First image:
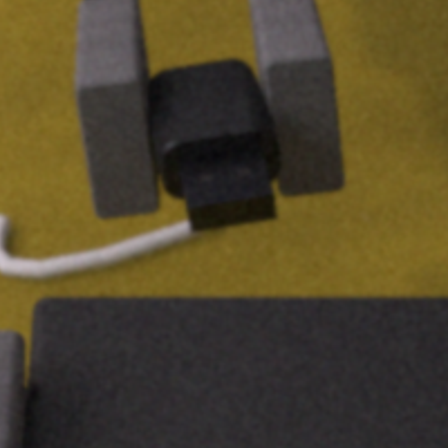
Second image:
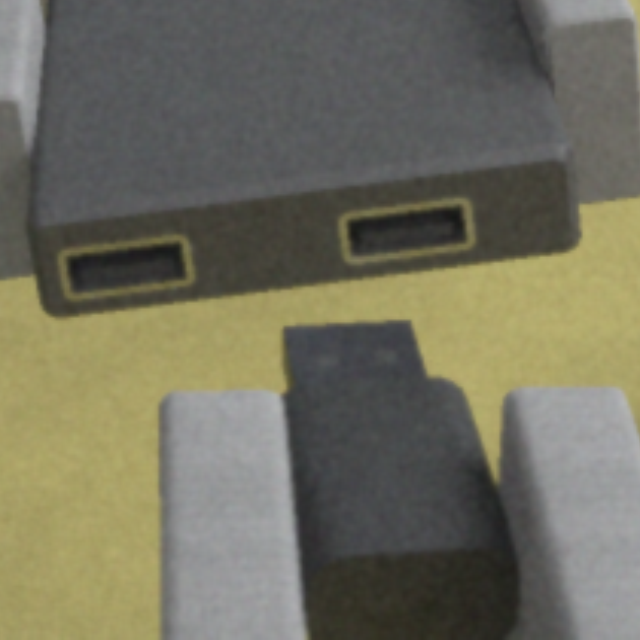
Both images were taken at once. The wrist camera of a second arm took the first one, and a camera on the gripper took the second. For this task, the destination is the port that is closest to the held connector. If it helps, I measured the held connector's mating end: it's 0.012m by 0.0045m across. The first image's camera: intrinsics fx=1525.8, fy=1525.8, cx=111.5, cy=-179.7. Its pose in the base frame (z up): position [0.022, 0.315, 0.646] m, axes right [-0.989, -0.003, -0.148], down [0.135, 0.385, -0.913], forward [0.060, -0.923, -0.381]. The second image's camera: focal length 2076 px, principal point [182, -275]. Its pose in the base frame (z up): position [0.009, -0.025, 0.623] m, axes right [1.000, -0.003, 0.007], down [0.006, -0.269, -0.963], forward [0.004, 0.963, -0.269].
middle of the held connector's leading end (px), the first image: [232, 213]
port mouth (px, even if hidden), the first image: [181, 341]
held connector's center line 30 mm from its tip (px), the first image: [205, 103]
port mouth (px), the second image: [406, 230]
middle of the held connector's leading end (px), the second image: [346, 341]
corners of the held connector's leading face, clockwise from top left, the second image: [282, 324], [411, 317], [409, 359], [281, 365]
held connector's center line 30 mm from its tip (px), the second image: [405, 570]
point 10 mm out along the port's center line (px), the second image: [418, 288]
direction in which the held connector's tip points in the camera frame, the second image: [-0.08, -0.32, 0.94]
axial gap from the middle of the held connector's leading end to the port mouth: 22.1 mm
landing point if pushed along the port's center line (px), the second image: [327, 210]
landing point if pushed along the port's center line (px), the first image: [246, 315]
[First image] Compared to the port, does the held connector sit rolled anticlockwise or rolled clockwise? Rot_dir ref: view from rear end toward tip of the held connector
clockwise
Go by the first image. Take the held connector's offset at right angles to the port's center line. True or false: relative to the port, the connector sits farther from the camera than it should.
False
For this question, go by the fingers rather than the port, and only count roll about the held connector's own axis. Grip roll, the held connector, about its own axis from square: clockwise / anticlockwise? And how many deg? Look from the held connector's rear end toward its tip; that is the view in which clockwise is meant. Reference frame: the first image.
0 degrees
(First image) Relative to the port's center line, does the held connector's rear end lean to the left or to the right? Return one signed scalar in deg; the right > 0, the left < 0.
-4
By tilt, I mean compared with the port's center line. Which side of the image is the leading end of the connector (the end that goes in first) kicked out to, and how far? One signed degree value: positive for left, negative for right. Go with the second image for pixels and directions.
4°
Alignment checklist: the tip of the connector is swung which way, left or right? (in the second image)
left
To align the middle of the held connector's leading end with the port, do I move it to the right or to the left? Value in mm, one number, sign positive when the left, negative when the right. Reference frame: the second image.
-7.7
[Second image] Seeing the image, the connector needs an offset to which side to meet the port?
The right
